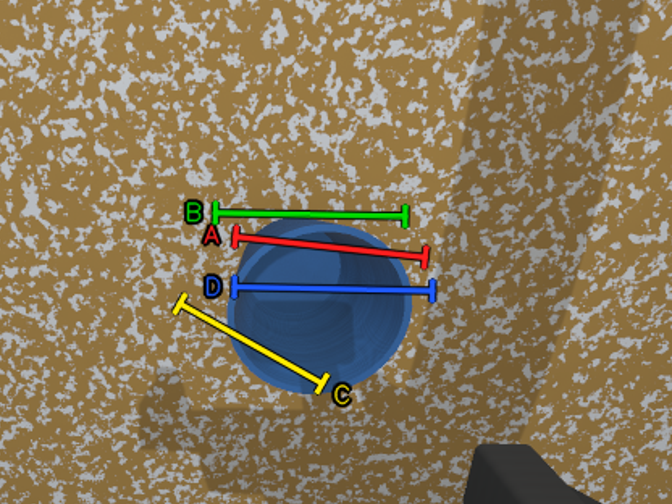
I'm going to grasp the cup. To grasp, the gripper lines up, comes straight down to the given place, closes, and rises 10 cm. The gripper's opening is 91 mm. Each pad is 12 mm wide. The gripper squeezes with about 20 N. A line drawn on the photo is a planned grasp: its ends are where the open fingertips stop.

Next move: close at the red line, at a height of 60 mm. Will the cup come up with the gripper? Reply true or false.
false
